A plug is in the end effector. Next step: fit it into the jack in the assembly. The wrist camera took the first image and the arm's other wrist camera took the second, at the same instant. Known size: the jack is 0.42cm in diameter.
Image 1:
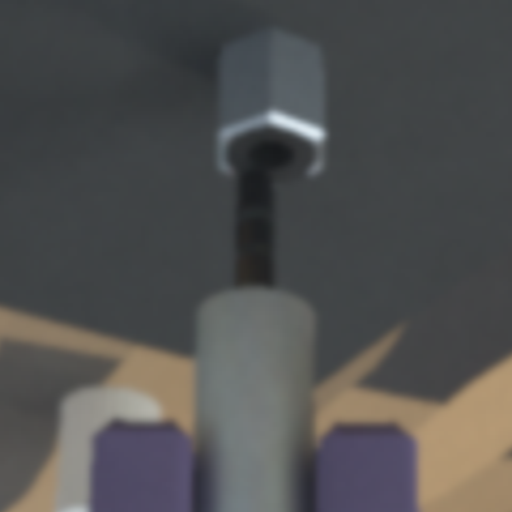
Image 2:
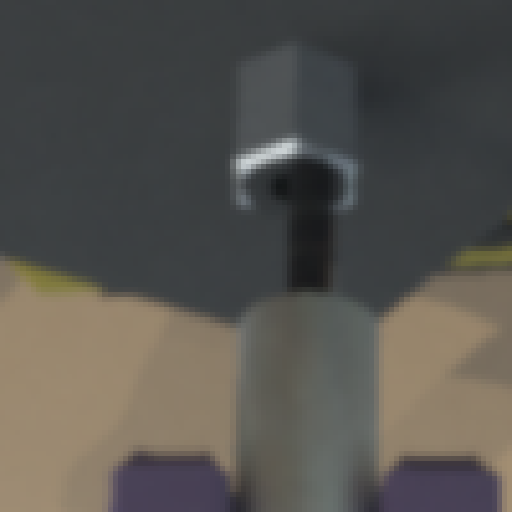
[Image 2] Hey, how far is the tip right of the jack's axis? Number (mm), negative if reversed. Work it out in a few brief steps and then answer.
Tip at (312, 164), jack at (295, 187)
Gap along the axis ≈ 0.2 mm
Pushed straight in, it lands at (312, 162)
Its miss has a component of 17.1 px right
Scale that way ≈ 13.38 px/mm
Offset = 17.1 / 13.38 = 1.3 mm
So: 1.3
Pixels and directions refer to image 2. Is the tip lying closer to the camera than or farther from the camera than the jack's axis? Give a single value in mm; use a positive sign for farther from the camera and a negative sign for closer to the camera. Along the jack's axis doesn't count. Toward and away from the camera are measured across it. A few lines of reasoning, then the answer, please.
Image 2: tip at (312, 164), jack at (295, 187)
Image 1: tip at (255, 177), jack at (271, 154)
Let g be the gap along the axis, d the offset away from image 2's camera, and s the offset to the right in image 2
s ≈ 1.3 mm
In image 2 it looks -1.6 mm out along the axis: 0.82 g + 0.57 d = -1.6
In image 1 it looks 2.0 mm out along the axis: 0.81 g - 0.59 d - 0.01 s = 2.0
Solving: g = 0.2 mm, d = -3.1 mm
So: -3.1
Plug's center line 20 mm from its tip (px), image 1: (254, 382)
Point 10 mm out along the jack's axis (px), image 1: (270, 255)
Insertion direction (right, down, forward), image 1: [0.01, -0.94, 0.34]
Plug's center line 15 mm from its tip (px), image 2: (309, 343)
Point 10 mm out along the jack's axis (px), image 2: (293, 303)
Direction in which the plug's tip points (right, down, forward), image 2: [0.02, -0.94, 0.35]
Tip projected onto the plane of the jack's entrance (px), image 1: (255, 176)
